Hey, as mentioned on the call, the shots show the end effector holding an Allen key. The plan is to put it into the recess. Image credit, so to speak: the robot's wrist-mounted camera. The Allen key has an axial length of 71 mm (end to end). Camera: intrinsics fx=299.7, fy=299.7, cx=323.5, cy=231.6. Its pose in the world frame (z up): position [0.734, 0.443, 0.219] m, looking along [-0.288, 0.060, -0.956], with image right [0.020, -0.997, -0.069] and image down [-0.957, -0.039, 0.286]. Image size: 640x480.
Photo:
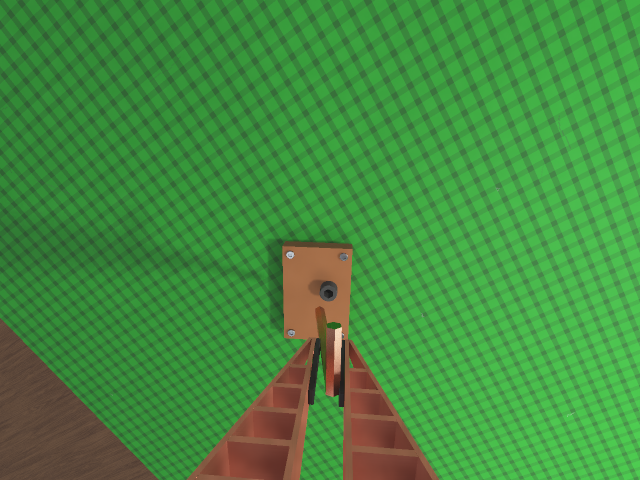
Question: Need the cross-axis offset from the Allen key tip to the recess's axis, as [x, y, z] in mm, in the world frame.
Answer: [1.0, -4.2, 0.0]

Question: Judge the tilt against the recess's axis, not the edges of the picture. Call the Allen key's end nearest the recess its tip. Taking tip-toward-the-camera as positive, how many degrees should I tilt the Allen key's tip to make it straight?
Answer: 9 degrees

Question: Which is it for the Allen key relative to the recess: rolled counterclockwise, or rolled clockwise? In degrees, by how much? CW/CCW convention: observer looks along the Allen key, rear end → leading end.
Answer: Can't tell exactly from this view: somewhere between 17 degrees clockwise and 11 degrees counterclockwise. A closer look or another angle would help.

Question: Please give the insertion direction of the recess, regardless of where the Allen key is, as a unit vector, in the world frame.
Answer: [0.00, 0.00, -1.00]

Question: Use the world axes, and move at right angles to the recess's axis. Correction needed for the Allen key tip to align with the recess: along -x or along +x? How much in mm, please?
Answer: +x, 1.0 mm

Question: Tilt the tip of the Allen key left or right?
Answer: Right

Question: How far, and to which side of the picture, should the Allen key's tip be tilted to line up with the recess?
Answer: 8° to the right

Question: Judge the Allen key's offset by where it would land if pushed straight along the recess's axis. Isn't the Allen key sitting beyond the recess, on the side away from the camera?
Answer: Yes
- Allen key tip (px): (319,310)
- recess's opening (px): (328,293)
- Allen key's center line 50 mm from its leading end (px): (327,357)
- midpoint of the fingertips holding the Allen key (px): (330,344)
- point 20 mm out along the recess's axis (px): (326,309)
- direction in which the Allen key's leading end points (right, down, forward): [-0.09, -0.15, 0.98]
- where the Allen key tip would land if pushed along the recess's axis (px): (322,294)
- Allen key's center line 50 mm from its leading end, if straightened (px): (310,371)
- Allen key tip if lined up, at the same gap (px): (326,309)
